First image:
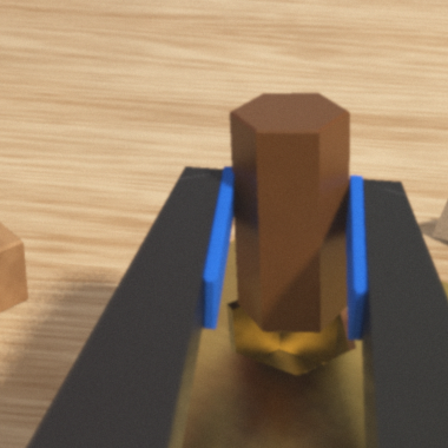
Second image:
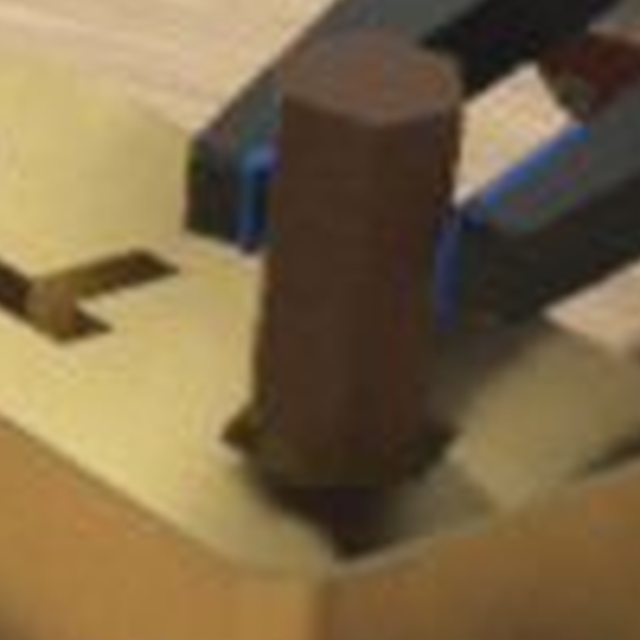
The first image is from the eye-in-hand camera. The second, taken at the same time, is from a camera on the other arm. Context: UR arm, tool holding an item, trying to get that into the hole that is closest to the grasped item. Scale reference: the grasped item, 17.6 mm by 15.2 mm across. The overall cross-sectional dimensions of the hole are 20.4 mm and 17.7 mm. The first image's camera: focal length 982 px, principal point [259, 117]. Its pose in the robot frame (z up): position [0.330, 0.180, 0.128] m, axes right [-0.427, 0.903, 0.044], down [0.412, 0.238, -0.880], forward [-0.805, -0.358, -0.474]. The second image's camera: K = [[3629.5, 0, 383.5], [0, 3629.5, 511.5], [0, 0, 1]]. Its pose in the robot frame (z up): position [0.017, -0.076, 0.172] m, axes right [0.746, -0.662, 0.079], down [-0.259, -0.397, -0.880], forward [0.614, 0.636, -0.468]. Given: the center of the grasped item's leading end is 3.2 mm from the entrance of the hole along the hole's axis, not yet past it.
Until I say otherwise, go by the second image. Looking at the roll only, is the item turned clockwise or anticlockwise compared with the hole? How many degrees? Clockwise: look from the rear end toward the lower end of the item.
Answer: Anticlockwise, 22°

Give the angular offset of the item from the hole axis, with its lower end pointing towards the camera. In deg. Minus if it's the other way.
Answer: -7

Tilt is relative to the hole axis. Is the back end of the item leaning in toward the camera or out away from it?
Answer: toward

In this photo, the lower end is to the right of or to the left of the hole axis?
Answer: Left

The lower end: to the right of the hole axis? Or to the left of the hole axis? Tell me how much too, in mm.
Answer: Left, 1 mm

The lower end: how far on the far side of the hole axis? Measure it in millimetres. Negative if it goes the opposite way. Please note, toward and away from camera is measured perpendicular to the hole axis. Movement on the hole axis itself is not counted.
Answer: -1

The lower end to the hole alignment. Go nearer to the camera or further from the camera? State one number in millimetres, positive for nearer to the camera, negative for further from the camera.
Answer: -1

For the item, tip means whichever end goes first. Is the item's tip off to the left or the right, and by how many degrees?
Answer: The left, 2°

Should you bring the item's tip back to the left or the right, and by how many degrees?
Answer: The right, 2°
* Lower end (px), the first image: [293, 305]
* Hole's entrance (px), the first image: [289, 325]
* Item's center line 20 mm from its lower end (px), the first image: [291, 192]
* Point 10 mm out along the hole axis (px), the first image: [293, 275]
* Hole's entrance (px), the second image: [340, 434]
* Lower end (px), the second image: [334, 405]
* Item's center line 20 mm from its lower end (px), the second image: [357, 213]
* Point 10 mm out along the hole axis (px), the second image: [348, 334]
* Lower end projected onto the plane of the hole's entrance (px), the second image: [332, 438]
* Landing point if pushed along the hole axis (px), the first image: [292, 321]

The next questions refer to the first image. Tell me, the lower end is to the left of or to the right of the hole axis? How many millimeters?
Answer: 0 mm

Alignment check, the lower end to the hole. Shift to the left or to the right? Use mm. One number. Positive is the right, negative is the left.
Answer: 0

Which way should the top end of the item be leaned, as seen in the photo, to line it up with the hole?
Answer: Right

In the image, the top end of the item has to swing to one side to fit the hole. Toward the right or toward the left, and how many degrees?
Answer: Toward the right, 5°
